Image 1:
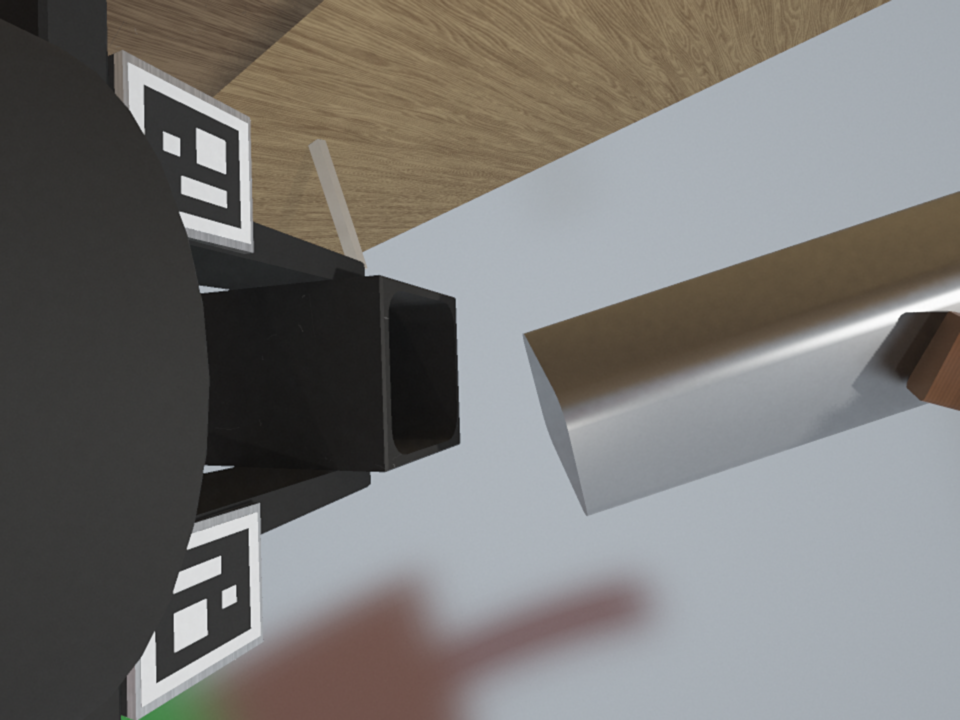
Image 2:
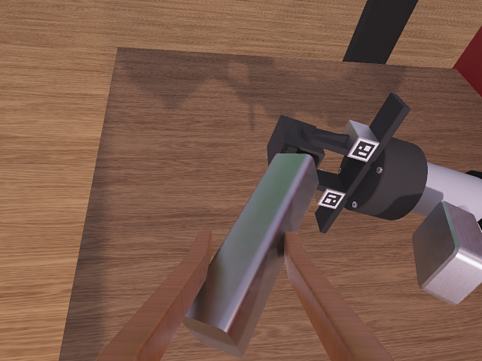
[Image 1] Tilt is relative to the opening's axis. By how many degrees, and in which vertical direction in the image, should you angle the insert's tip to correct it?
17° up
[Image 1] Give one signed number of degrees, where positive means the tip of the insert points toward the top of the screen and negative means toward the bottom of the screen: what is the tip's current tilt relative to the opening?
-17
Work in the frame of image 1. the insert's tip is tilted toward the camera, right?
yes
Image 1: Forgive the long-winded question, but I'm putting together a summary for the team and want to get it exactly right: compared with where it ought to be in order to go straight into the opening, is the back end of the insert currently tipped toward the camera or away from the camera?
Away
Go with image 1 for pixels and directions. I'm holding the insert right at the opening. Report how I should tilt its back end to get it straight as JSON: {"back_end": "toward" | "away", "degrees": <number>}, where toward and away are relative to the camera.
{"back_end": "toward", "degrees": 19}
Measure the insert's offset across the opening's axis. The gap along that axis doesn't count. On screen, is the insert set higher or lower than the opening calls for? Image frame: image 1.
lower
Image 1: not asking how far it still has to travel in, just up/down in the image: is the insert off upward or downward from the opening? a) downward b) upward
a
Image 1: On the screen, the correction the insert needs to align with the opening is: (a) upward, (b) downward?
(a) upward
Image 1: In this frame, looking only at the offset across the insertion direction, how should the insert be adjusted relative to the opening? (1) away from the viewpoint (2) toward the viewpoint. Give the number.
2
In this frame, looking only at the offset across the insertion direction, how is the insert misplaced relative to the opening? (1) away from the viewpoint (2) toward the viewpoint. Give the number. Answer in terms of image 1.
1
